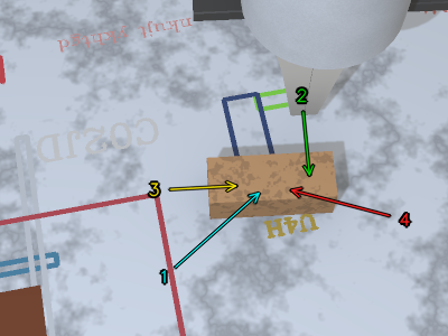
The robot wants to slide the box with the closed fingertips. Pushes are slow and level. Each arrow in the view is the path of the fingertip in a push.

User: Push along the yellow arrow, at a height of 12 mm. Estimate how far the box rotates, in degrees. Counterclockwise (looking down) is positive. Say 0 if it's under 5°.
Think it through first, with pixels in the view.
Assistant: The push goes from [170, 189] to [235, 185].
In the view, it goes mostly right.
The center of mass is at [270, 185].
The push's line passes through the center of mass.
Pushing right, through the center of mass, slides it with almost no turn.
Answer: 0
